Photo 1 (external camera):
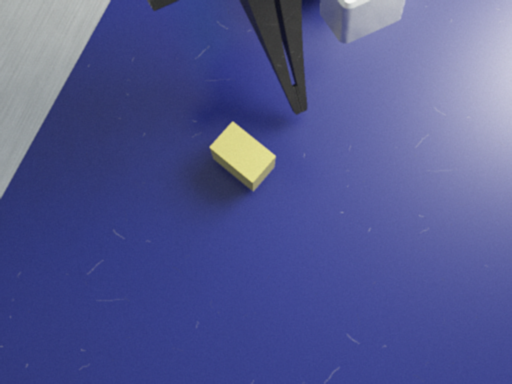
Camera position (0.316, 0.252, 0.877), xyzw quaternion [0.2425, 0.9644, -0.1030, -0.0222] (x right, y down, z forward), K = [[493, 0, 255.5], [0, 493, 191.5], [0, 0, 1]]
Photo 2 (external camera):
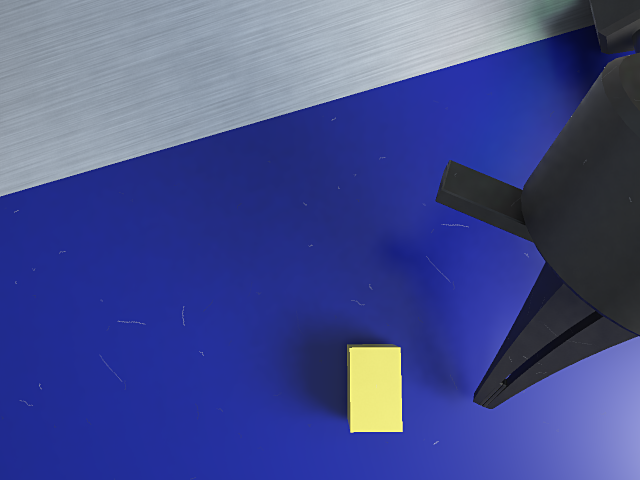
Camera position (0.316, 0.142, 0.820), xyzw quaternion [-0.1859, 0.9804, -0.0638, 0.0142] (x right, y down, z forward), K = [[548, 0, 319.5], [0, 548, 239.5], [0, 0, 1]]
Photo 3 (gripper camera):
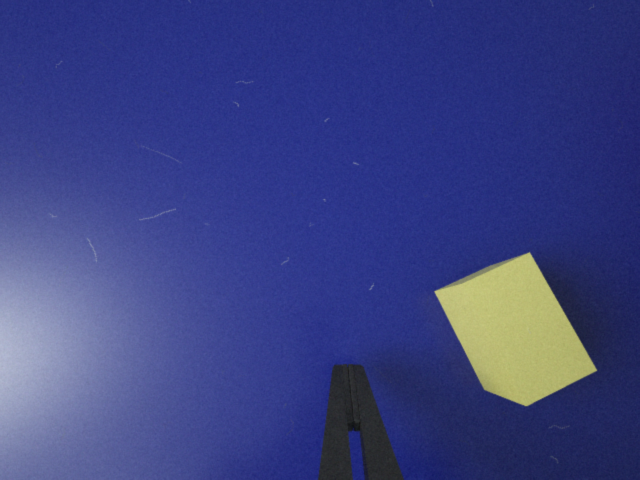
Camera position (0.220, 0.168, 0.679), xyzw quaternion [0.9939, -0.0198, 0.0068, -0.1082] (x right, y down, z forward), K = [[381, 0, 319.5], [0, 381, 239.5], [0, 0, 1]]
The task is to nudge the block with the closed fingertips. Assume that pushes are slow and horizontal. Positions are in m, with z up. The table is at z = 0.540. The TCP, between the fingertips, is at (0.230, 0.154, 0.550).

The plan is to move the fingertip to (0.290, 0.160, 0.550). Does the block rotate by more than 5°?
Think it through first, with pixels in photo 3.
The push goes from (347, 368) to (527, 341).
In photo 3, it goes mostly right.
The center of mass is at (505, 325). Projected to the push's height, it's at (500, 325).
The push's line passes below the center of mass.
Pushing right, below the center of mass, turns it counterclockwise.
Answer: Yes

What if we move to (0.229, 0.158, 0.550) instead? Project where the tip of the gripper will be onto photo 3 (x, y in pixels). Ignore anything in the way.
(345, 354)
